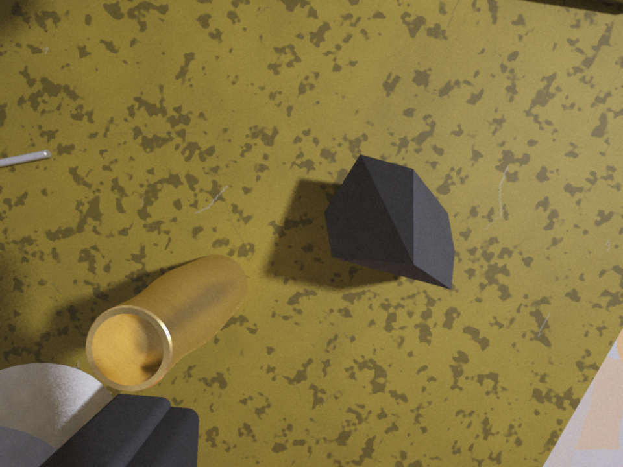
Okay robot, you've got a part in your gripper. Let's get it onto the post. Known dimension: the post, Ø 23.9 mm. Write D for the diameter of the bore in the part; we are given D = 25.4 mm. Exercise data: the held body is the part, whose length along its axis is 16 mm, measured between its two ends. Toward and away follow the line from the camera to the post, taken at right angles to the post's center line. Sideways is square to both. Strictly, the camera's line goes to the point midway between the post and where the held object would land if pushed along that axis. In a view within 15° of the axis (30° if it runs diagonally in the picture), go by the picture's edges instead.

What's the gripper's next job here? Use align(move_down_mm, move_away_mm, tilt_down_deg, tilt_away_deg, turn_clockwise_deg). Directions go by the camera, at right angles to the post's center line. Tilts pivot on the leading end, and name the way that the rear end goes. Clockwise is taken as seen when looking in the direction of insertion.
align(-2.9, -2.8, -11, 14, 0)
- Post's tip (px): (127, 349)
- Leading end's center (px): (33, 437)
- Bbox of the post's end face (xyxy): [85, 307, 169, 390]
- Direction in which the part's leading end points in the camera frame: [-0.28, -0.05, 0.96]
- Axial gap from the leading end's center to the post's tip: 26.0 mm
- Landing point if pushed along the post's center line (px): (126, 364)
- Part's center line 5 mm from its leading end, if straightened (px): (4, 460)
